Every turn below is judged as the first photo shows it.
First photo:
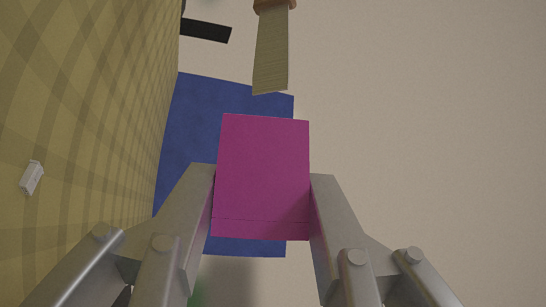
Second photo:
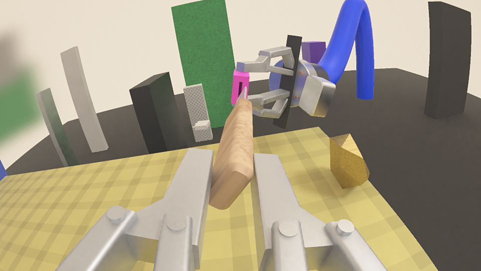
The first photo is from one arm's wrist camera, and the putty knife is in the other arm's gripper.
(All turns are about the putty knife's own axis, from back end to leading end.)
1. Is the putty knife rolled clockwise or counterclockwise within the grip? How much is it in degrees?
counterclockwise, 26°
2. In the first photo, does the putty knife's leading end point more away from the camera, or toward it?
toward
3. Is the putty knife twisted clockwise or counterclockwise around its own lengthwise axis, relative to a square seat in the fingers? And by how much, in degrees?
counterclockwise, 26°
